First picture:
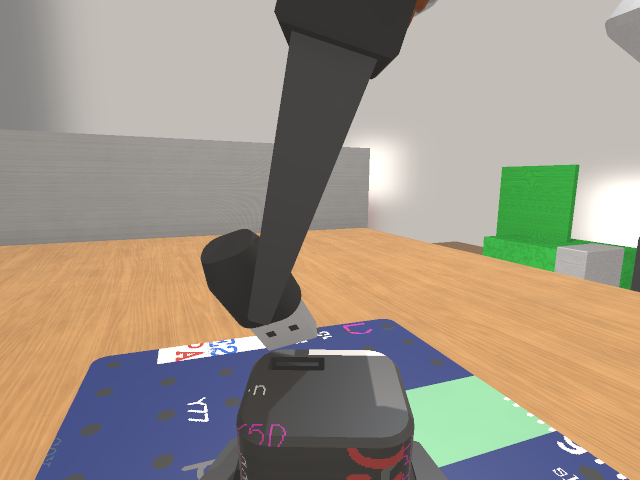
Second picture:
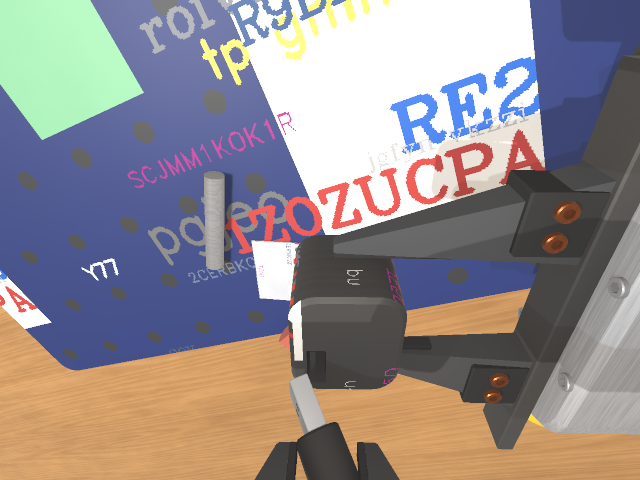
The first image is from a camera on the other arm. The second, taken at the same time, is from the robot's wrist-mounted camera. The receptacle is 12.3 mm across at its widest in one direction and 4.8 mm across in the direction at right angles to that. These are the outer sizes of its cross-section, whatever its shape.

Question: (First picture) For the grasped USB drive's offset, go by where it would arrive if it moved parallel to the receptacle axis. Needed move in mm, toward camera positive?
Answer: 4.6 mm

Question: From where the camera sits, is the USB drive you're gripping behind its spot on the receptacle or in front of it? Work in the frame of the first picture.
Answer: Behind

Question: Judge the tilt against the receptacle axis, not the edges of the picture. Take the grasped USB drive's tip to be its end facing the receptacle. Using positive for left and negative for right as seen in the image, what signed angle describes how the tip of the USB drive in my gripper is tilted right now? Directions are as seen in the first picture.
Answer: -22.4°

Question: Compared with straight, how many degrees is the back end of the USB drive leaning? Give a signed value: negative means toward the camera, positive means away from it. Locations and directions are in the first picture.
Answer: -23.1°

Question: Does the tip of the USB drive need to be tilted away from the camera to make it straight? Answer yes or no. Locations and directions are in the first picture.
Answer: no

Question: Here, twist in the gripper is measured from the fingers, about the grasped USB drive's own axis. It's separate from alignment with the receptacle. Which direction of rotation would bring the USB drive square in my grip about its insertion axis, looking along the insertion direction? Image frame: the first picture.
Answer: Counterclockwise

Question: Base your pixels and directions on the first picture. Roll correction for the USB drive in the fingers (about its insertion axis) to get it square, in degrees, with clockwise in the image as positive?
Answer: -4.6°
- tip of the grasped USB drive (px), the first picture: (292, 336)
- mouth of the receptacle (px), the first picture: (296, 363)
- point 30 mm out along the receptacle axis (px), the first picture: (294, 233)
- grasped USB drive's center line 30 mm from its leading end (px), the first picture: (226, 246)
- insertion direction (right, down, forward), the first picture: [0.00, 0.96, 0.29]
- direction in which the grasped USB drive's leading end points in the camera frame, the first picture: [0.35, 0.70, 0.62]
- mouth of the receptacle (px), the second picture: (316, 367)
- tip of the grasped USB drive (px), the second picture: (297, 383)
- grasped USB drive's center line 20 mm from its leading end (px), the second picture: (330, 471)
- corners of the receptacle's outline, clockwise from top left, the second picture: (306, 350), (325, 350), (325, 382), (307, 382)
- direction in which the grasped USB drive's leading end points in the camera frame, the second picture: [-0.39, -0.75, 0.54]
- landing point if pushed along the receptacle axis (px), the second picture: (298, 370)
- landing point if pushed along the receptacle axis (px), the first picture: (293, 351)

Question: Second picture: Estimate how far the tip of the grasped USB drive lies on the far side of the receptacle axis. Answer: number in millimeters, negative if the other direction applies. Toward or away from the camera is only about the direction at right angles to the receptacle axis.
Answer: +1.4

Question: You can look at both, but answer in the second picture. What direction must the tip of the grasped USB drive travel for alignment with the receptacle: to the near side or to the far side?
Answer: near side
